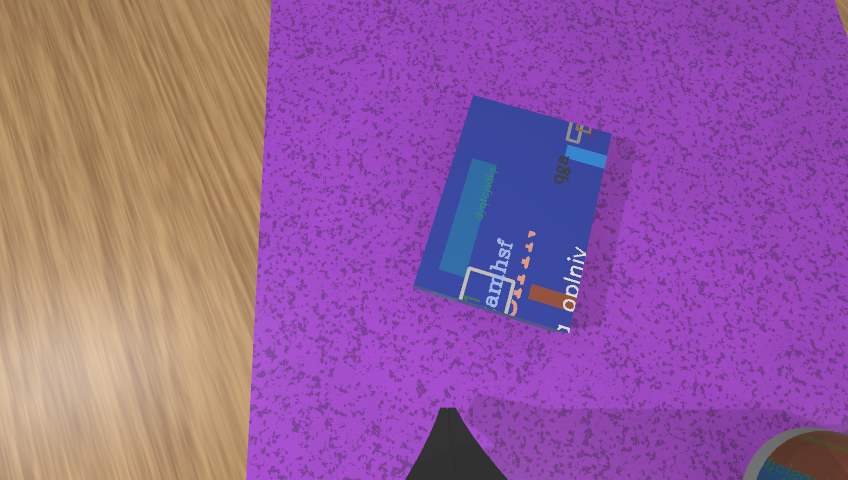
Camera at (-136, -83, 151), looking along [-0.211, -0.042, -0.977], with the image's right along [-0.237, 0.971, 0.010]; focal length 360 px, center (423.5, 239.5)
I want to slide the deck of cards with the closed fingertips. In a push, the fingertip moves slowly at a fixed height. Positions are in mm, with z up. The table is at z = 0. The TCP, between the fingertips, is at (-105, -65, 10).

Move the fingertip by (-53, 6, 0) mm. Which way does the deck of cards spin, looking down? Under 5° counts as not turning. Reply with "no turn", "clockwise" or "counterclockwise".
no turn

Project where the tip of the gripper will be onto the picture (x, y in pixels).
(491, 278)

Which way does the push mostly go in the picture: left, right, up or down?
up

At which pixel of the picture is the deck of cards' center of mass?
(512, 211)
